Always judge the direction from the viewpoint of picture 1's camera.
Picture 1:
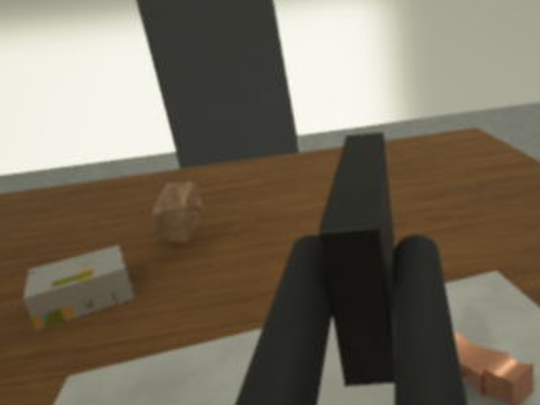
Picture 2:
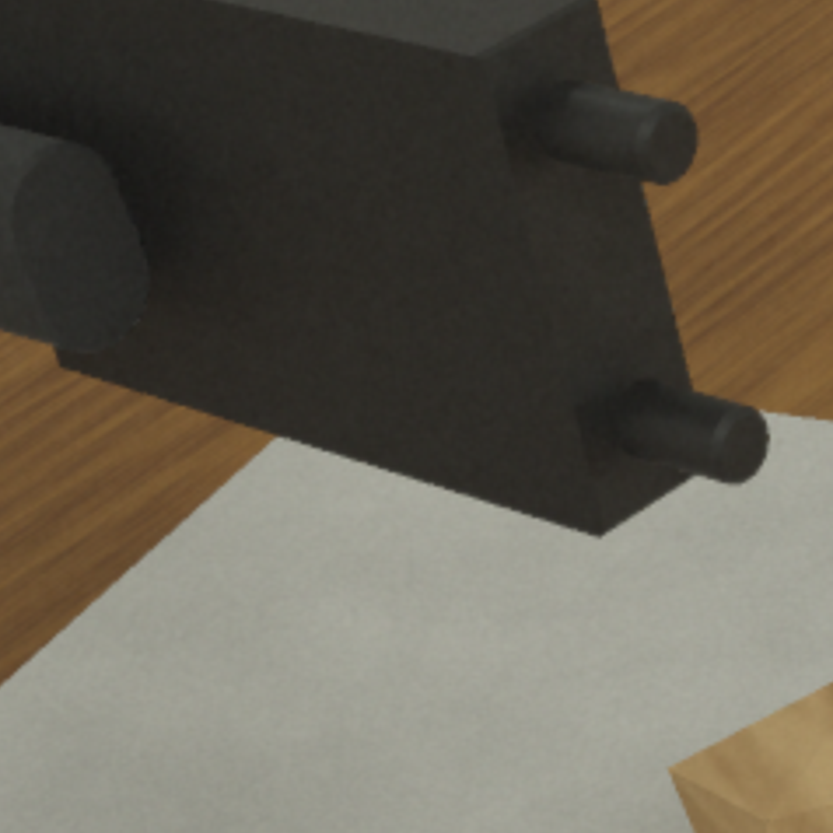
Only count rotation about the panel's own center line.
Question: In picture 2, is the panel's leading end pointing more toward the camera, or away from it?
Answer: toward
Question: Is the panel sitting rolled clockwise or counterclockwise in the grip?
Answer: counterclockwise
